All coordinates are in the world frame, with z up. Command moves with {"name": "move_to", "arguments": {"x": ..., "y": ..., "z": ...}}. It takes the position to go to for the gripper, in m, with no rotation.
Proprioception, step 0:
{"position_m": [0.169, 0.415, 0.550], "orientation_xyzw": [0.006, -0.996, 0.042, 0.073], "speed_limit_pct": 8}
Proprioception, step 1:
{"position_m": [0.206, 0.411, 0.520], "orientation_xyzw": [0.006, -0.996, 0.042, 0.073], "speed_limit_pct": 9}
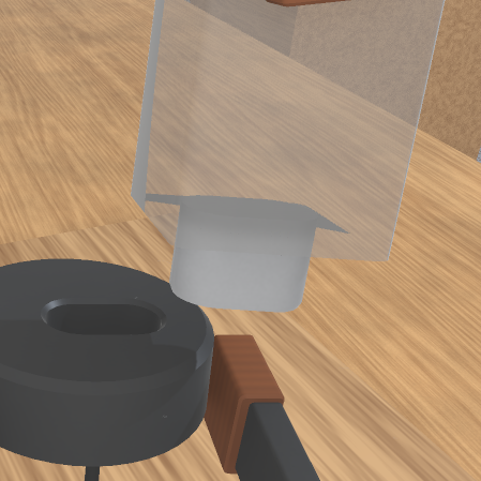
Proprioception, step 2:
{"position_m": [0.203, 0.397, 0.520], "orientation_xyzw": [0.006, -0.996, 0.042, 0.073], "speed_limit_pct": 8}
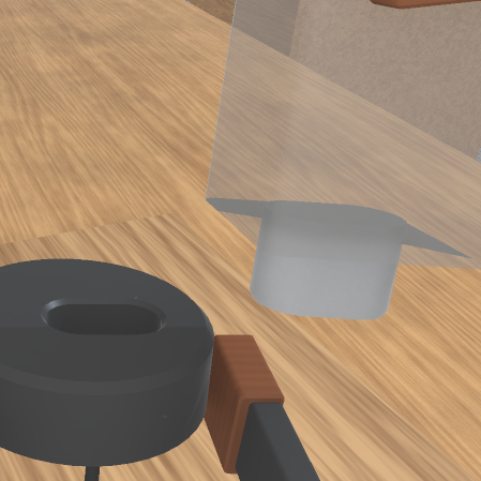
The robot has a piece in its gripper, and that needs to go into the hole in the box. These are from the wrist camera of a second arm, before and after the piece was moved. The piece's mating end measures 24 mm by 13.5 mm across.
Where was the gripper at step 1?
[0.206, 0.411, 0.520]
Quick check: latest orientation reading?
[0.006, -0.996, 0.042, 0.073]
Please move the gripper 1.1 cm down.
{"name": "move_to", "arguments": {"x": 0.203, "y": 0.397, "z": 0.509}}
